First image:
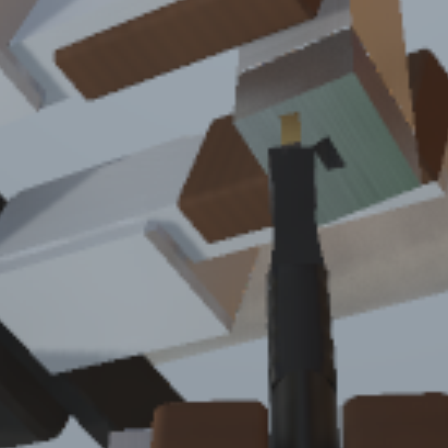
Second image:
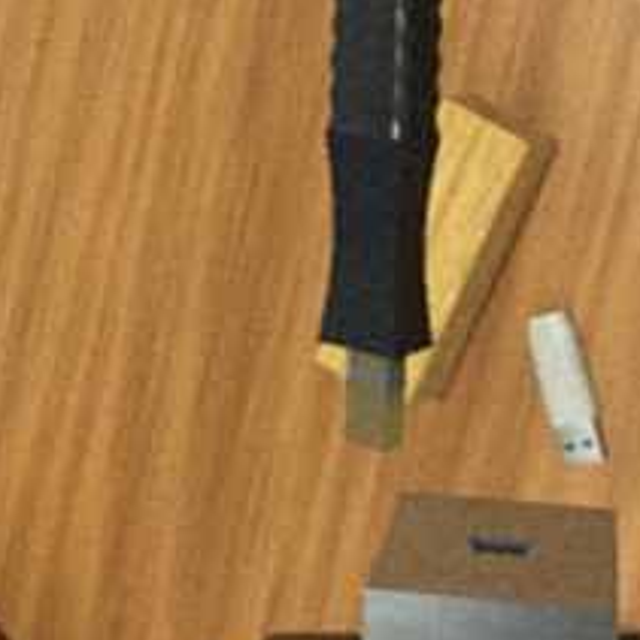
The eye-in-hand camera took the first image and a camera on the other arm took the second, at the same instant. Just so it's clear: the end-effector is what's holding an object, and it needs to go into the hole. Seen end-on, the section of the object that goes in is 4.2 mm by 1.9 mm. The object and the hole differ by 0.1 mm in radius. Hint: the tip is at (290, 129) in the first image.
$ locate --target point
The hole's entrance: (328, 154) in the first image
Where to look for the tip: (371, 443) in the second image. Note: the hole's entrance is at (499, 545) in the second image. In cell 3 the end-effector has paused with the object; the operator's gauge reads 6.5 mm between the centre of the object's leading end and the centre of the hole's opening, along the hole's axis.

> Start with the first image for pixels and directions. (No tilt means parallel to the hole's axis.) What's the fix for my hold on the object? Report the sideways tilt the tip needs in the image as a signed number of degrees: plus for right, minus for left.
2°
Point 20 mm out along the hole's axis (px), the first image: (331, 300)
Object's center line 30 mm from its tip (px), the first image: (301, 374)
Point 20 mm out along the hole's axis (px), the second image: (510, 266)
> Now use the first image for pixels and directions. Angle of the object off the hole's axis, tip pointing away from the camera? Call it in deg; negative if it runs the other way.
1
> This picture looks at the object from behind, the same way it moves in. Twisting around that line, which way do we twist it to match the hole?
Counterclockwise.
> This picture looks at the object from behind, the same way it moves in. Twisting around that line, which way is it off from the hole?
Clockwise.
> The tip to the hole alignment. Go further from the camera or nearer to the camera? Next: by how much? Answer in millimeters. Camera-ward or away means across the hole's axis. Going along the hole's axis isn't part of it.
Further, 9 mm
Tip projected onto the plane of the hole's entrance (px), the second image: (369, 531)
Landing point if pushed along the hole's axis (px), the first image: (290, 88)
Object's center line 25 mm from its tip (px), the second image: (384, 91)
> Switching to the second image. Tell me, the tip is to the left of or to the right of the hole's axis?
Left
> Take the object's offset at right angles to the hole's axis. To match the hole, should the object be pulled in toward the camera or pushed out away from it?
Pulled in
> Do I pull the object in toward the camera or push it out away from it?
Pull it in toward the camera, 2 mm.
